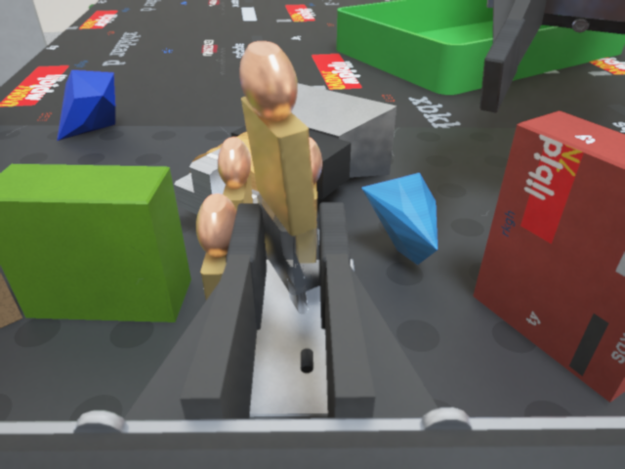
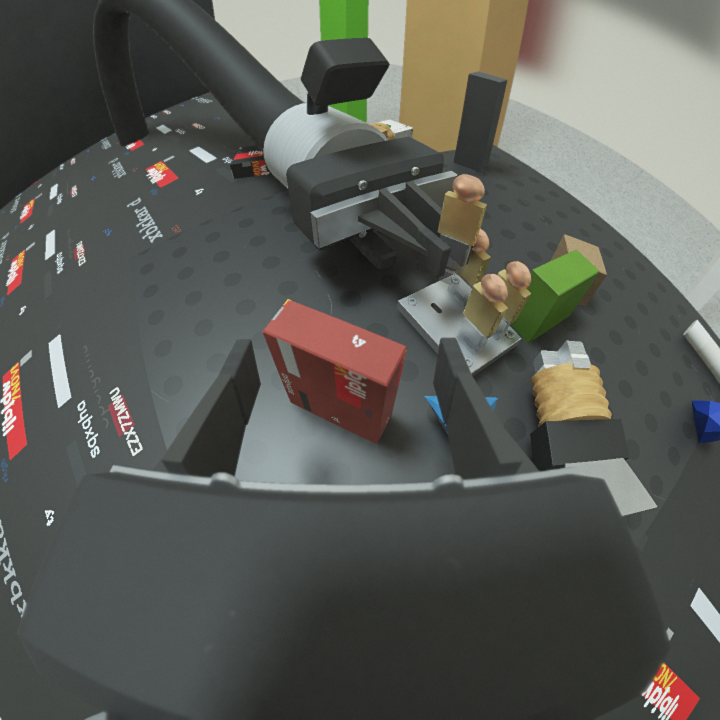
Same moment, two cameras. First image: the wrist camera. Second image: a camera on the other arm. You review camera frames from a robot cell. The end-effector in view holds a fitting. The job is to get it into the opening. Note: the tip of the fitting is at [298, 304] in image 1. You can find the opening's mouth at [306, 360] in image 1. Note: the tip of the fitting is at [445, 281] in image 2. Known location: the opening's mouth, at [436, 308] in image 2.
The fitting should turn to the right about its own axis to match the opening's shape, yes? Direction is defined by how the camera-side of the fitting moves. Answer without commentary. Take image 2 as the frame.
No

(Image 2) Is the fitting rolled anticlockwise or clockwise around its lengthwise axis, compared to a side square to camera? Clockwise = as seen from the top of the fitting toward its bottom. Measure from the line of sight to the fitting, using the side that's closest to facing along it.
Clockwise

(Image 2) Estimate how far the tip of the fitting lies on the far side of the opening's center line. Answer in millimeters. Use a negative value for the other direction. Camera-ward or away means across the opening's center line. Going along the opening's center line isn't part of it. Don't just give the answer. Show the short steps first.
Image 2: bottom at [445, 281], opening at [436, 308]
Image 1: bottom at [298, 304], opening at [306, 360]
Let g be the gap along the axis, d the offset away from image 2's camera, and s the offset to the right in image 2
s ≈ 0.9 mm
In image 2 it looks 14.2 mm out along the axis: 0.67 g + 0.74 d = 14.2
In image 1 it looks 12.5 mm out along the axis: 0.64 g - 0.46 d + 0.61 s = 12.5
Solving: g = 19.7 mm, d = 1.4 mm
Final answer: 1.4

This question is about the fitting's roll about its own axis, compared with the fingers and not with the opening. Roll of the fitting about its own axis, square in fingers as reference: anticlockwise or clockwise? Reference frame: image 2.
Anticlockwise
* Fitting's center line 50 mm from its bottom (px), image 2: [467, 192]
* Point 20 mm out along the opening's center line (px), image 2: [443, 282]
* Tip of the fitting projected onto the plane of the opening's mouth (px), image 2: [438, 306]
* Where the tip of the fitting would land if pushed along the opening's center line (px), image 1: [300, 361]
